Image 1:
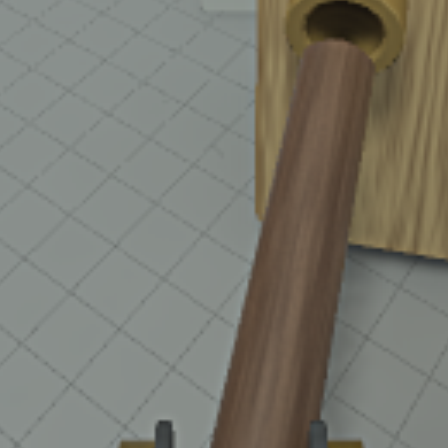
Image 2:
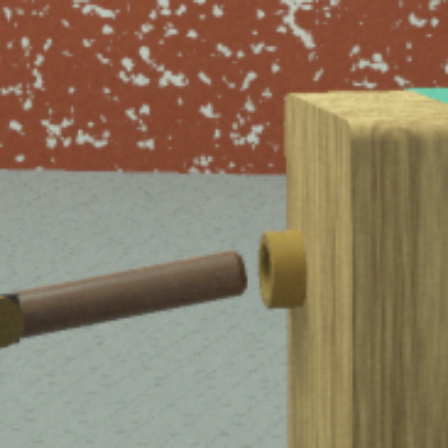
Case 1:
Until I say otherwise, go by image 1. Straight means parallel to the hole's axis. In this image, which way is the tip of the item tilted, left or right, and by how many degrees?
Right, 2 degrees
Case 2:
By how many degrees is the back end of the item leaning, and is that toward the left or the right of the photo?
2°, toward the left.
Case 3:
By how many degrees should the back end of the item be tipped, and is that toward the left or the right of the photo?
2°, toward the right.
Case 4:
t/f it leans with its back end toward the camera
false
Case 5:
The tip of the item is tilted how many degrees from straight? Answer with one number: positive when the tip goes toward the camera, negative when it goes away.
+9°
